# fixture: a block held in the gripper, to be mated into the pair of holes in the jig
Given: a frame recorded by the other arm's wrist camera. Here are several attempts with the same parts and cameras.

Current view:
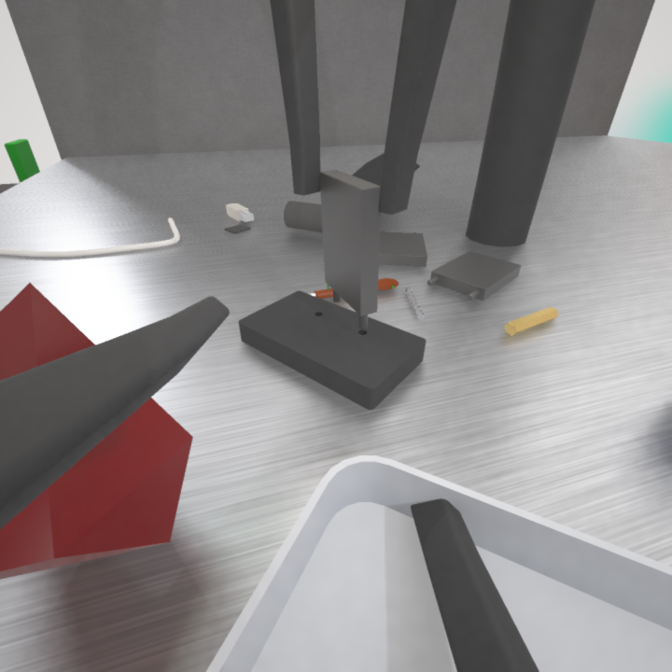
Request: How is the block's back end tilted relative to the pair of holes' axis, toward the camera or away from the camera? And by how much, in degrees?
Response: Toward, 1°
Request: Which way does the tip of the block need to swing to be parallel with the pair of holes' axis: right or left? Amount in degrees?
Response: Left, 2°
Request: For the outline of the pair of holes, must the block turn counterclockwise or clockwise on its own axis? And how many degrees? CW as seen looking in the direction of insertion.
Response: Counterclockwise, 27°
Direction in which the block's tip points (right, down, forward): [0.04, 0.83, 0.55]

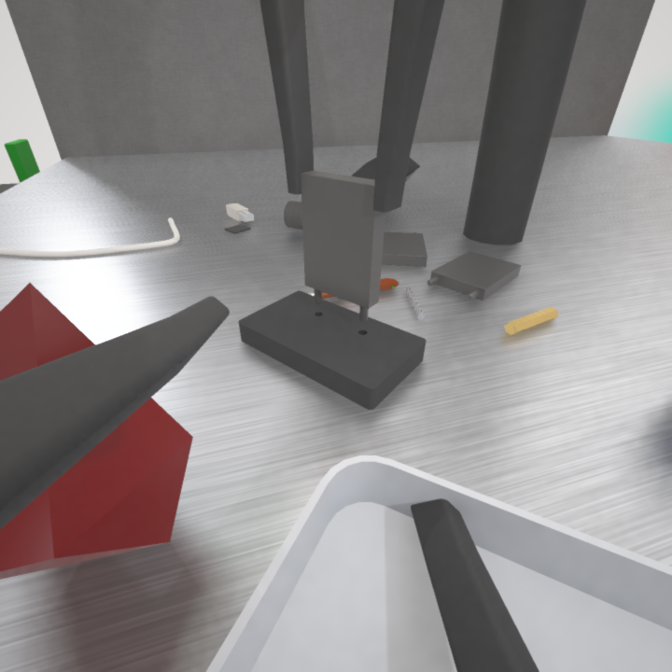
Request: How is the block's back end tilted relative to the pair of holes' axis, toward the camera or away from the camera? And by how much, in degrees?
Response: 0°
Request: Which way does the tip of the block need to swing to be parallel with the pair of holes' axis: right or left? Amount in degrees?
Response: 0°
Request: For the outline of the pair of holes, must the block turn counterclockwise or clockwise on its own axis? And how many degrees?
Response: 0°
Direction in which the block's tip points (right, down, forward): [0.00, 0.84, 0.54]

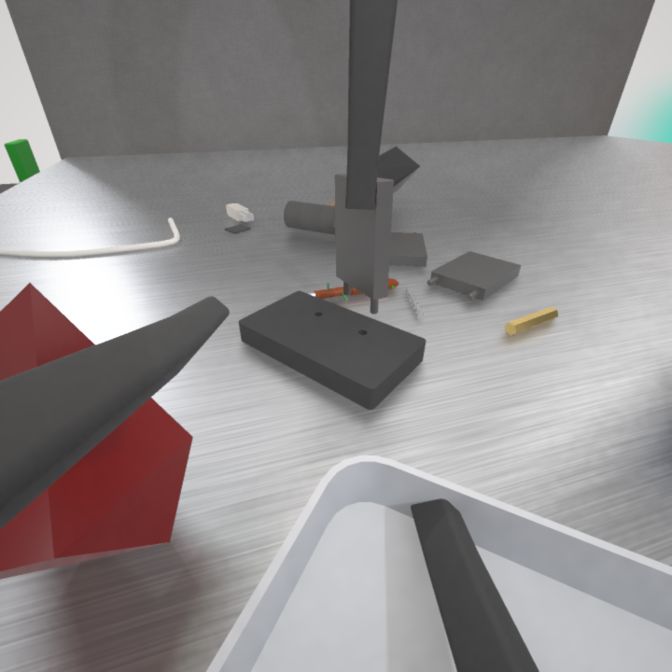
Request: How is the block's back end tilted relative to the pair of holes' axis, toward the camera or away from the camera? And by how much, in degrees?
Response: Away, 5°
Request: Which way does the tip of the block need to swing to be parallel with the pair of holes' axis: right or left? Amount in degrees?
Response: Left, 1°
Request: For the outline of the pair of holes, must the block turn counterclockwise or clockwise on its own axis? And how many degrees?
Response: Counterclockwise, 24°
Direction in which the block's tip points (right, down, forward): [0.02, 0.88, 0.47]

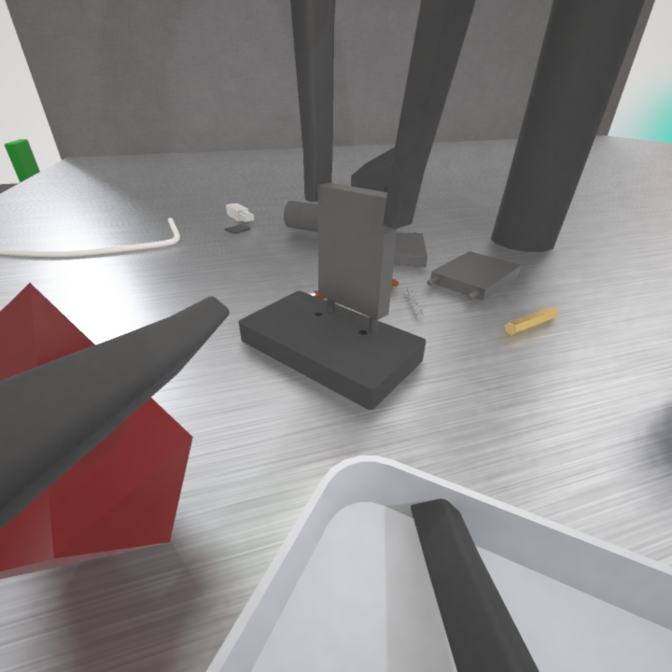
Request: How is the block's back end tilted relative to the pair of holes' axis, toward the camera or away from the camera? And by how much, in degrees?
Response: Away, 2°
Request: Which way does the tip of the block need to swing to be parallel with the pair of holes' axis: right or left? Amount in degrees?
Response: 0°
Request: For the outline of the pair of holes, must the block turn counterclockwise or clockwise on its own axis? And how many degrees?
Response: Counterclockwise, 6°
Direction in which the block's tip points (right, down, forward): [-0.01, 0.86, 0.51]

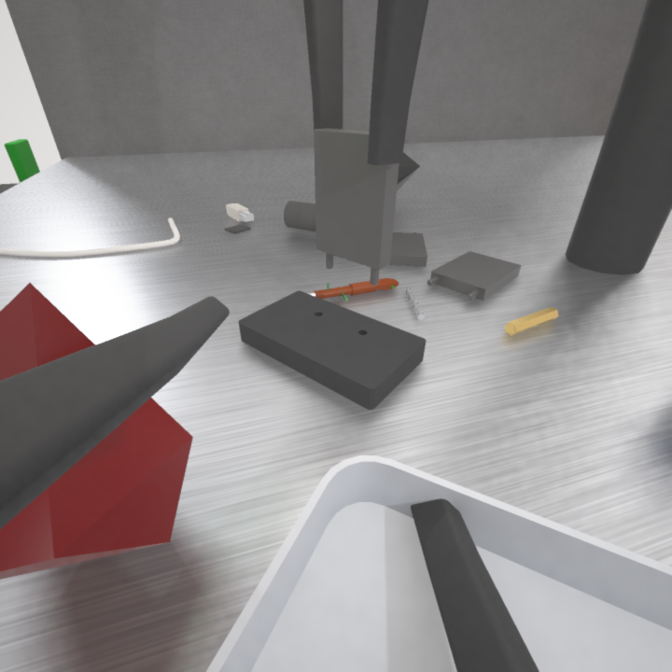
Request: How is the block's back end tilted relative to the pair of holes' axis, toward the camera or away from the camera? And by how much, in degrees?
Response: 0°
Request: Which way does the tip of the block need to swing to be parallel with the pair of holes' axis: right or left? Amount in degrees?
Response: 0°
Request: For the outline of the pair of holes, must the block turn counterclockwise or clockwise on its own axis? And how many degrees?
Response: Counterclockwise, 3°
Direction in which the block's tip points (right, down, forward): [0.00, 0.84, 0.54]

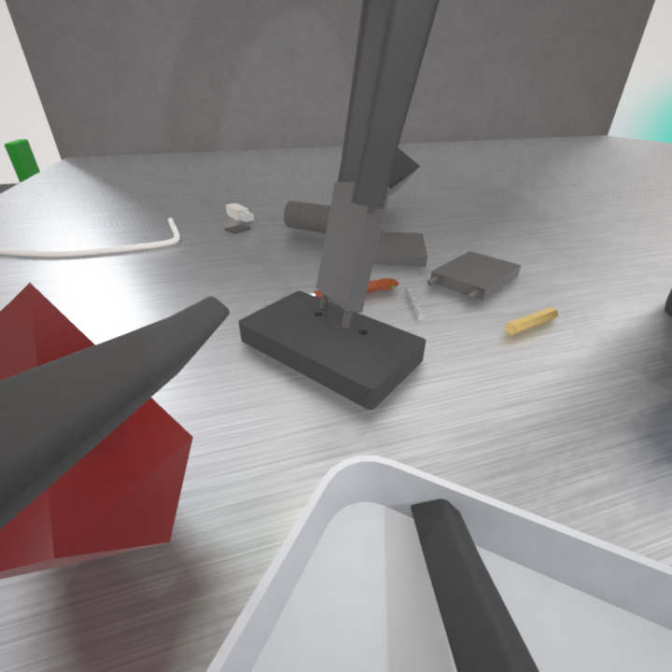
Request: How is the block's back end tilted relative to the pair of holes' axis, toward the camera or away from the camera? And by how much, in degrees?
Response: Away, 14°
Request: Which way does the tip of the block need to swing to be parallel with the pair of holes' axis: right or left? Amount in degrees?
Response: Right, 11°
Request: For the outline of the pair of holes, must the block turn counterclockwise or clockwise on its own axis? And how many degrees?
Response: Counterclockwise, 30°
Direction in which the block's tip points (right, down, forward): [-0.19, 0.93, 0.32]

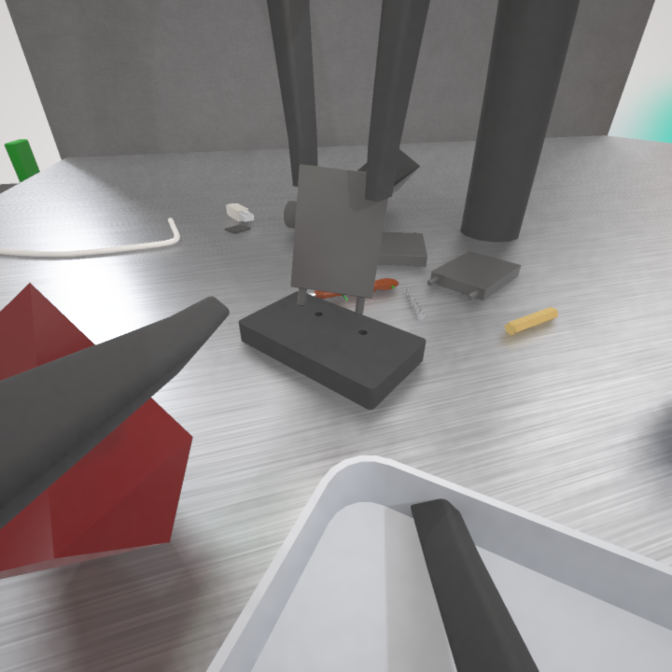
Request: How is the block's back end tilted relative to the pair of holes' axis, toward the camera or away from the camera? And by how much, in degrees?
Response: Away, 11°
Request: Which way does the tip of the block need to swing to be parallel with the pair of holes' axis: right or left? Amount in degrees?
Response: Right, 6°
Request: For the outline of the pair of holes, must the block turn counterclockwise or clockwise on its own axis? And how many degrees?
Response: Clockwise, 30°
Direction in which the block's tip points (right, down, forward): [-0.11, 0.92, 0.38]

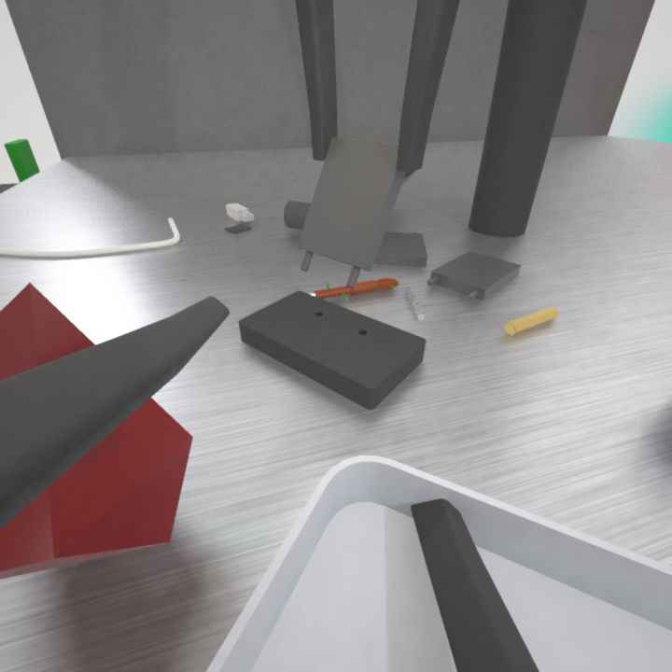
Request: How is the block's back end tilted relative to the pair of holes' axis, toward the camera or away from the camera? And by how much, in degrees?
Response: Away, 23°
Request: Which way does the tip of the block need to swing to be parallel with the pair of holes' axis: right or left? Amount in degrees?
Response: Right, 19°
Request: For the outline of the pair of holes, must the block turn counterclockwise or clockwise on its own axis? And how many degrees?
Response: 0°
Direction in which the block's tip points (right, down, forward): [-0.32, 0.93, 0.16]
